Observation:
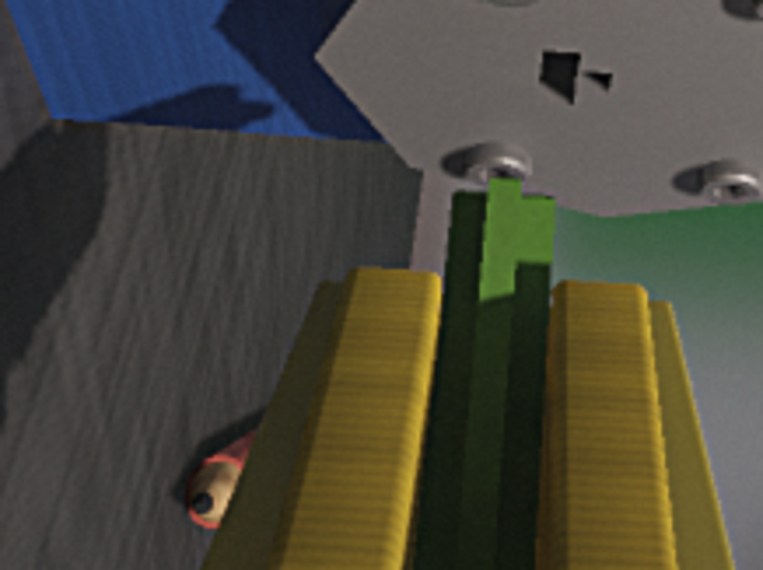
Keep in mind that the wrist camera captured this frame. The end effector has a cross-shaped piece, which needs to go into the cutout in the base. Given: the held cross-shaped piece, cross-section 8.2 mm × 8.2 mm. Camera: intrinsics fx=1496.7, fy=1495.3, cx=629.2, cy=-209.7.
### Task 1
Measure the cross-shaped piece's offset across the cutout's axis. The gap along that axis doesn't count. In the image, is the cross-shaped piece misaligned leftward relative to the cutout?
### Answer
Yes

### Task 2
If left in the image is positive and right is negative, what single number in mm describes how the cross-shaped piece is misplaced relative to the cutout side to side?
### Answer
+4 mm

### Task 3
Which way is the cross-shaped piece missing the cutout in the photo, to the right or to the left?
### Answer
It's missing it to the left.
